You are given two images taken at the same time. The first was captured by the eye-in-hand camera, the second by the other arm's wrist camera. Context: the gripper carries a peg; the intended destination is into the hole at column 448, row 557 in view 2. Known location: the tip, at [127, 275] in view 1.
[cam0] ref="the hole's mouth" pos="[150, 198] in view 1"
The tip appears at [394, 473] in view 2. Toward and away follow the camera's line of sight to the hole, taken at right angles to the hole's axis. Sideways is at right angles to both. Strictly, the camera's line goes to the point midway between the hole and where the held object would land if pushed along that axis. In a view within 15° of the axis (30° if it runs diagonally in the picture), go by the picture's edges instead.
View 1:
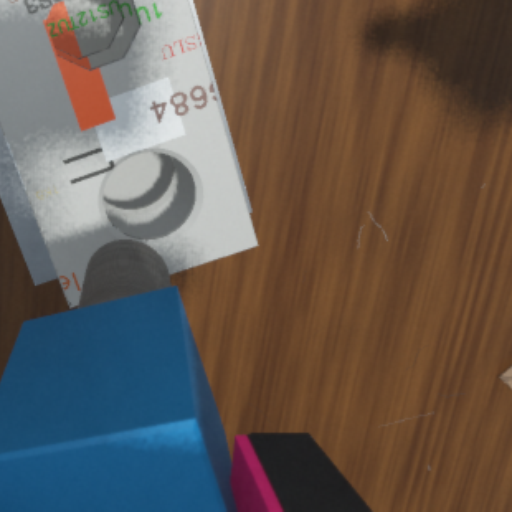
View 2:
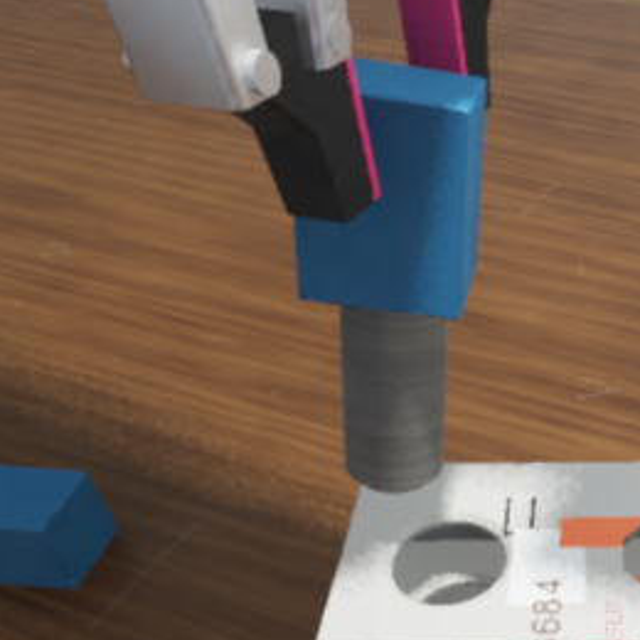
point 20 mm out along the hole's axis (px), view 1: [174, 234]
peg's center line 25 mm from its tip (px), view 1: [124, 331]
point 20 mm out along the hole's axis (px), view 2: [432, 481]
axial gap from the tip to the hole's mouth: 12 mm
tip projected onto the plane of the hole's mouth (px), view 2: [405, 515]
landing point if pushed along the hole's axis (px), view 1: [117, 251]

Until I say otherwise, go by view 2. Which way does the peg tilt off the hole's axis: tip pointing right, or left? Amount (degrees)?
11 degrees left

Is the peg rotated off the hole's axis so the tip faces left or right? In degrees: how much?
11 degrees left

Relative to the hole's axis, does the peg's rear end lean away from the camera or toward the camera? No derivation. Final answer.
away

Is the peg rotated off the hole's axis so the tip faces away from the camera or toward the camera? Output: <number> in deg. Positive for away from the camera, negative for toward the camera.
-8

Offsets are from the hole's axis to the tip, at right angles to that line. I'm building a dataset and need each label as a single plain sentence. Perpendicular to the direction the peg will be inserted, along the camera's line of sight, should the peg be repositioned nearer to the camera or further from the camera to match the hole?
It should be repositioned nearer to the camera.

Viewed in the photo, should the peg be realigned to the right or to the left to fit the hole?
Right

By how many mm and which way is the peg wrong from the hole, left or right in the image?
6 mm left
